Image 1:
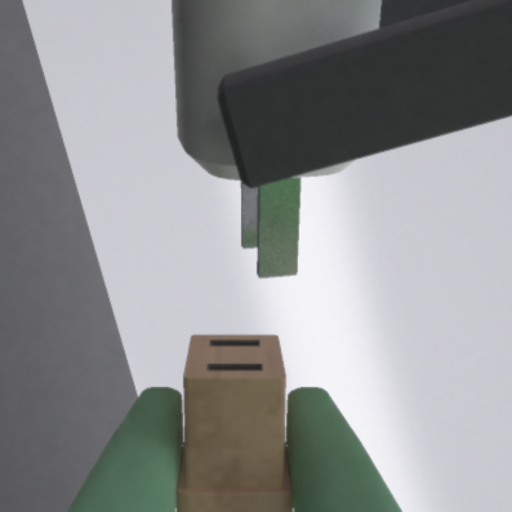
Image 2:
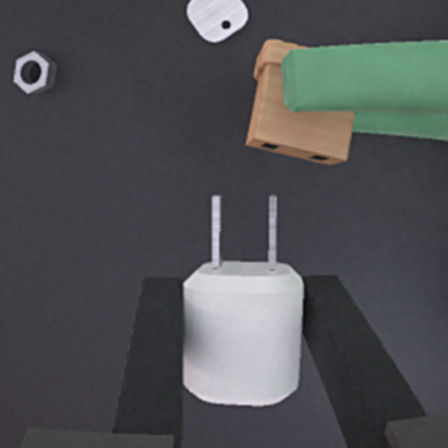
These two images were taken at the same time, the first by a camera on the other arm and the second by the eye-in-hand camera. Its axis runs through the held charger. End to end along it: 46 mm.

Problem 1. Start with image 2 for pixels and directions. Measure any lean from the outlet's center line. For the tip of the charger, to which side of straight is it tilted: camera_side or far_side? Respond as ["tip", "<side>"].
["tip", "camera_side"]
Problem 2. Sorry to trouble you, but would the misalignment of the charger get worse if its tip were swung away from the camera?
No
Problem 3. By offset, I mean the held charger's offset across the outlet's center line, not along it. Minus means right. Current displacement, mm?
9.4 mm
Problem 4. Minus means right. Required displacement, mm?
-9.4 mm
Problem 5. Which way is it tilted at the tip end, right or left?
left
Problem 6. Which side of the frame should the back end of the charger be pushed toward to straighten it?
Left
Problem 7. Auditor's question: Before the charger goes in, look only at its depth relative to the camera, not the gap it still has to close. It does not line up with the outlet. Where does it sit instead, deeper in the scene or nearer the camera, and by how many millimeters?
Nearer the camera, 7.2 mm
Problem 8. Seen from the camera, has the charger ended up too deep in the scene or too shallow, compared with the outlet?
Too shallow
